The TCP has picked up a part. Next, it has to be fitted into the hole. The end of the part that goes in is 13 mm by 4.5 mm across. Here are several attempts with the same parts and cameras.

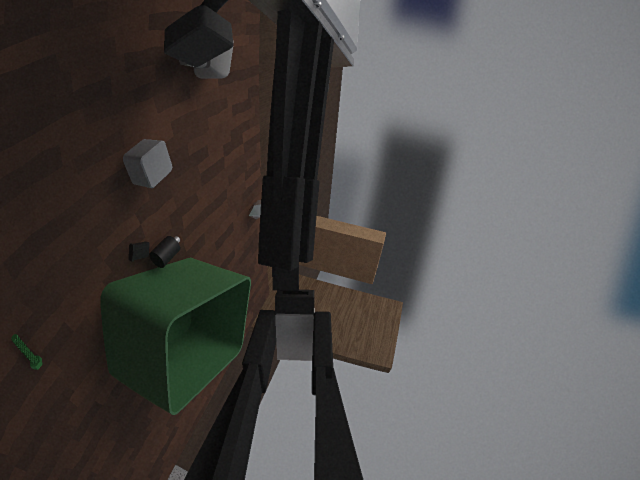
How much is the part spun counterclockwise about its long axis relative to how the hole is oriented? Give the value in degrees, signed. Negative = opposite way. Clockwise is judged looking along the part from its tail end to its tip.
3
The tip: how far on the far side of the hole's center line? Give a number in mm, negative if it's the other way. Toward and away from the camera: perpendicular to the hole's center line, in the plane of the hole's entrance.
-1
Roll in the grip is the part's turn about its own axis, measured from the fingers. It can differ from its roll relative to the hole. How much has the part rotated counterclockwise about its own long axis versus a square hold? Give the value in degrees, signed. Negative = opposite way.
24
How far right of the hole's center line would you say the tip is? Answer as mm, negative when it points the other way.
-5
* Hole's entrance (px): [295, 292]
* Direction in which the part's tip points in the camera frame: [0.00, 1.00, 0.08]

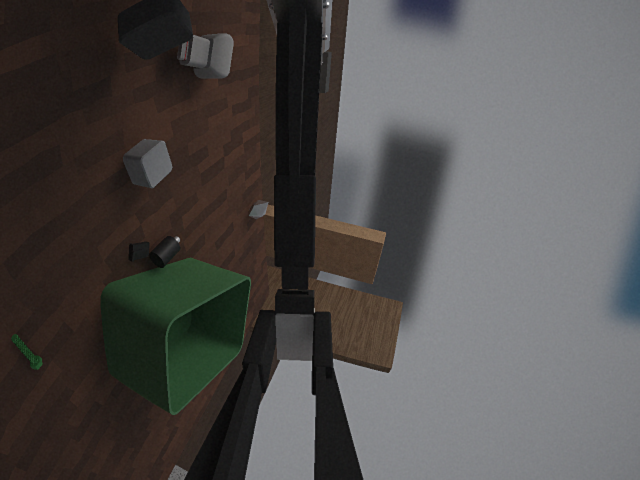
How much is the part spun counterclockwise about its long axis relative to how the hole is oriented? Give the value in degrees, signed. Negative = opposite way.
0
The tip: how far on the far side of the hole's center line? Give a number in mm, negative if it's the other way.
0
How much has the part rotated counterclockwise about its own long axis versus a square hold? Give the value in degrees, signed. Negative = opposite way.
0
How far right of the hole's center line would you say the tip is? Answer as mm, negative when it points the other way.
0
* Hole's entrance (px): [295, 292]
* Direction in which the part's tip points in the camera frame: [-0.02, 0.98, 0.17]

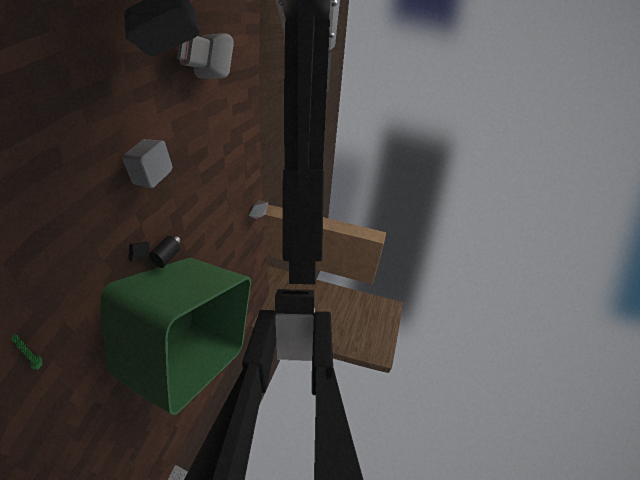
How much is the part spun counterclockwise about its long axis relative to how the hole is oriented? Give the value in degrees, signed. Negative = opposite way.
-4
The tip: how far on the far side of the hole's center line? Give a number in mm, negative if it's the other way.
-1
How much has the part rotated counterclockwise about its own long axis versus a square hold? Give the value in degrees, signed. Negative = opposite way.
-3
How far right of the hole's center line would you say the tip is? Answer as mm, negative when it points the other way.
4
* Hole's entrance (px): [295, 292]
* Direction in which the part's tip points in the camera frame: [-0.01, 1.00, 0.07]

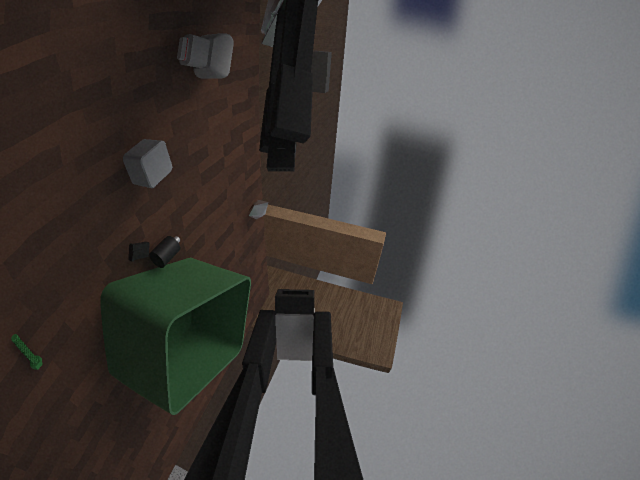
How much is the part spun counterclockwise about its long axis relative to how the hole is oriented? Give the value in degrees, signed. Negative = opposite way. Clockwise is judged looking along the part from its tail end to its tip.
1
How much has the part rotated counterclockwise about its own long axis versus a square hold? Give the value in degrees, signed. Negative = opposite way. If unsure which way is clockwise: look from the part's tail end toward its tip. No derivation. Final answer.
-26
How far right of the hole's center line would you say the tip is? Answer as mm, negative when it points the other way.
-7
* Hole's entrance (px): [295, 292]
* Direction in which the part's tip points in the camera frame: [-0.02, 0.98, -0.19]

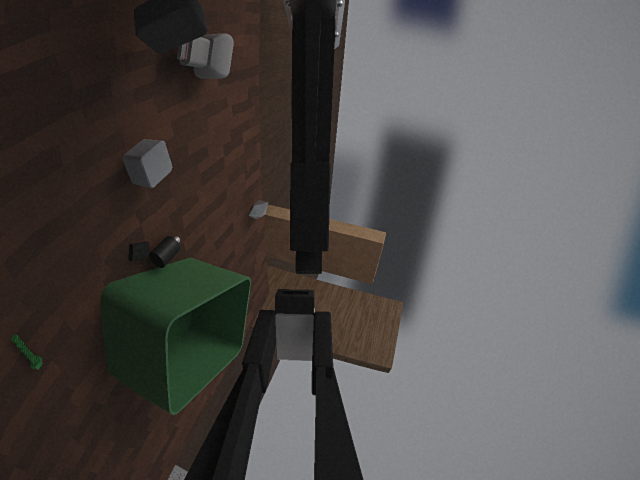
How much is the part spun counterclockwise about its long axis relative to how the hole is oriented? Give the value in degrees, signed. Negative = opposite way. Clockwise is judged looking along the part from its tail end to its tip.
0
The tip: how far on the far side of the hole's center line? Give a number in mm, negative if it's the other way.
-2
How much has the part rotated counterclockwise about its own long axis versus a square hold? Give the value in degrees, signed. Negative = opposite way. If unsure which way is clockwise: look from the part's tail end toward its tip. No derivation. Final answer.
0
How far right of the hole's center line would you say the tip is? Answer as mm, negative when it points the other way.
7
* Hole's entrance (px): [295, 292]
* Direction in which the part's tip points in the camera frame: [0.01, 0.92, -0.39]
